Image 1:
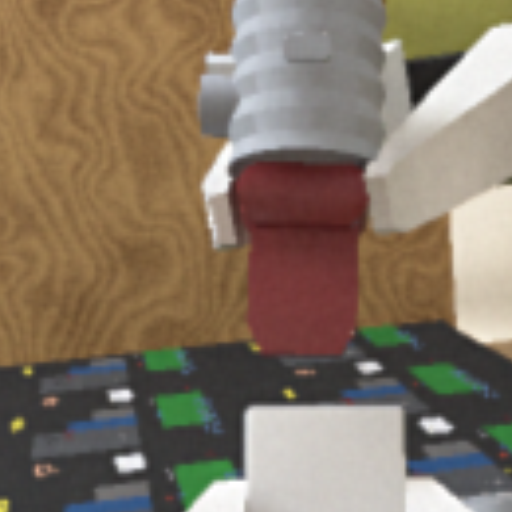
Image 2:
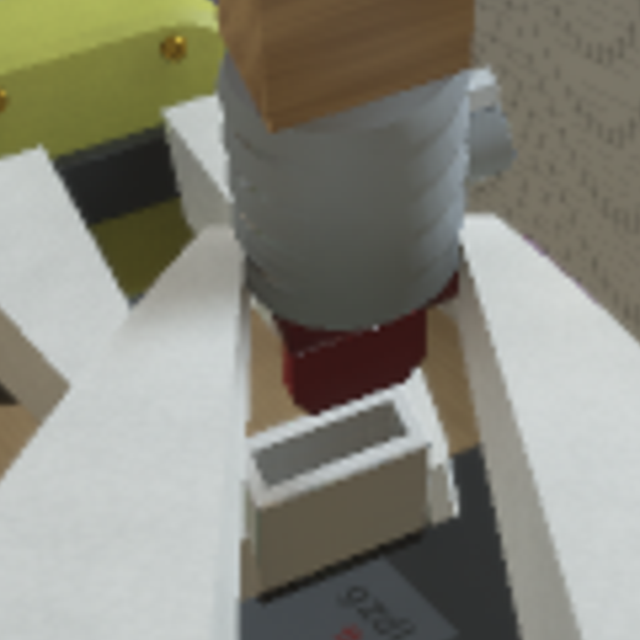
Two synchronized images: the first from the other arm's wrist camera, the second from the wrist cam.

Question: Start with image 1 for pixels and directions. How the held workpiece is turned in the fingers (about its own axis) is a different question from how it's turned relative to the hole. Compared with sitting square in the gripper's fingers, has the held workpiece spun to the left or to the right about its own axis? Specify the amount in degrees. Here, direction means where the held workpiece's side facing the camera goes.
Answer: right, 20°
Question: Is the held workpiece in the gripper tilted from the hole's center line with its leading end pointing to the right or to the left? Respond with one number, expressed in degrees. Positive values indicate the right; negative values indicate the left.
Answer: -2
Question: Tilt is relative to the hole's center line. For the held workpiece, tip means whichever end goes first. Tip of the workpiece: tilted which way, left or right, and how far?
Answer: 2° to the left
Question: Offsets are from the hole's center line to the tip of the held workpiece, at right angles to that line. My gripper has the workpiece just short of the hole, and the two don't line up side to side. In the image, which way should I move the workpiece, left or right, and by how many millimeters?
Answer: Right, 3.3 mm
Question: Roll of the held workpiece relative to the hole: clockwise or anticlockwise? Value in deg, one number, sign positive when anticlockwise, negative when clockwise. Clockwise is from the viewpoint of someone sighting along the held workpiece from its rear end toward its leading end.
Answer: -1
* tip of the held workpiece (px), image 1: (301, 355)
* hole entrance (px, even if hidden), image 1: (324, 412)
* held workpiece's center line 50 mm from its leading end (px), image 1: (308, 42)
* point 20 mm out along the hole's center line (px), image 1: (323, 281)
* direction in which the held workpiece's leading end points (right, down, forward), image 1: [-0.01, 0.97, -0.22]
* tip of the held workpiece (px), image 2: (356, 391)
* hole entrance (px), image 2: (330, 442)
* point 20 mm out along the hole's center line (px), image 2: (330, 346)
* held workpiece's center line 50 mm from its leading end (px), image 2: (345, 101)
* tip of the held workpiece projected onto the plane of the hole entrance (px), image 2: (355, 431)
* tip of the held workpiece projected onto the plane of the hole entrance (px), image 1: (301, 412)
